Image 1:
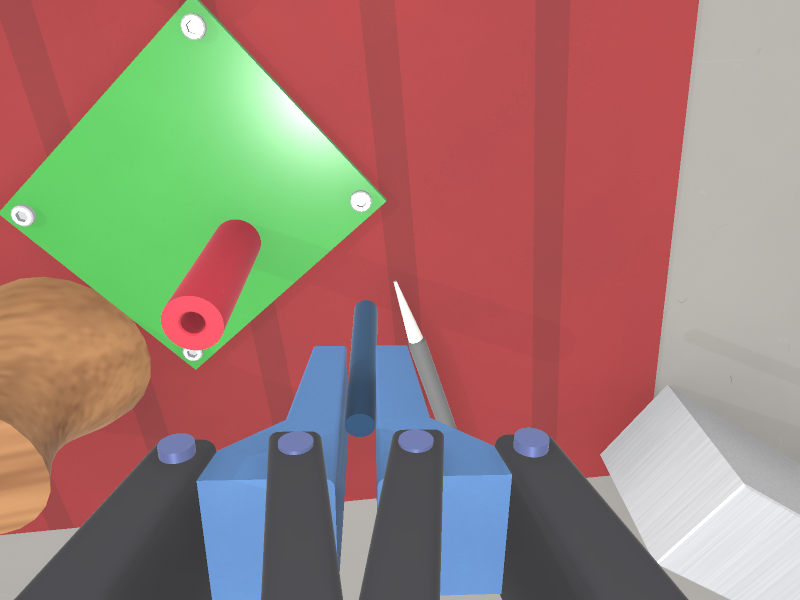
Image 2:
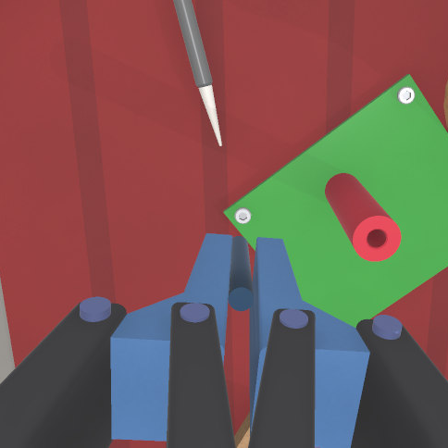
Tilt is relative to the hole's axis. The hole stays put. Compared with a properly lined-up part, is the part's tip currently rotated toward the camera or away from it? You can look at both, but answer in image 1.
The tip is rotated 4.4° toward the camera.
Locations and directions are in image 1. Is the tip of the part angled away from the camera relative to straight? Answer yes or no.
no
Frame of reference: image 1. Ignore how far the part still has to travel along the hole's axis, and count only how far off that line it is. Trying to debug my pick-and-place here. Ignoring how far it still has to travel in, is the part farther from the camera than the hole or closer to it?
Closer
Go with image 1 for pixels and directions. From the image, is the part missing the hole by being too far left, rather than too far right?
No
